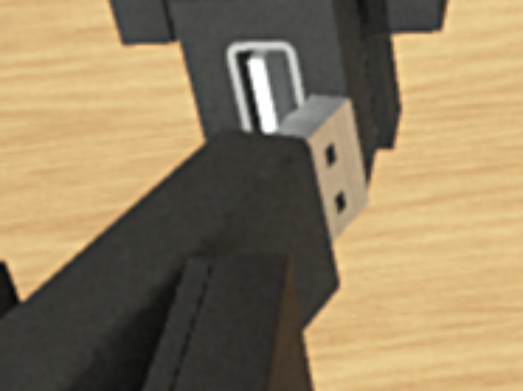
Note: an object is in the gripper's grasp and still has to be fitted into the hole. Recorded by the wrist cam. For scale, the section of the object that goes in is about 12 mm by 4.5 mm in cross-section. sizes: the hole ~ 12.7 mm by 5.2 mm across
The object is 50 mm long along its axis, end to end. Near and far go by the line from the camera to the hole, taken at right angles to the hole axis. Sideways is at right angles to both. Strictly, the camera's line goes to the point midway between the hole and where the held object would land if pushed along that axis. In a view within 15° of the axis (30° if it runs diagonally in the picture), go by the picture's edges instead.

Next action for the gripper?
Swing the object's rear end 18° to the right and 9° toward the viewer, pivoting on its leading end. Move the object 7.7 mm to the left and 1.3 mm toward the viewer. Then slide it straight in.
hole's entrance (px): [272, 108]
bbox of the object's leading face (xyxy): [310, 93, 371, 202]
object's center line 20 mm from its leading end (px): [240, 253]
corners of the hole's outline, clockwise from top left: [233, 50], [286, 47], [309, 163], [259, 165]
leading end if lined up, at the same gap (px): [271, 112]
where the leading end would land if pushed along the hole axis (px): [342, 145]
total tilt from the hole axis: 20°
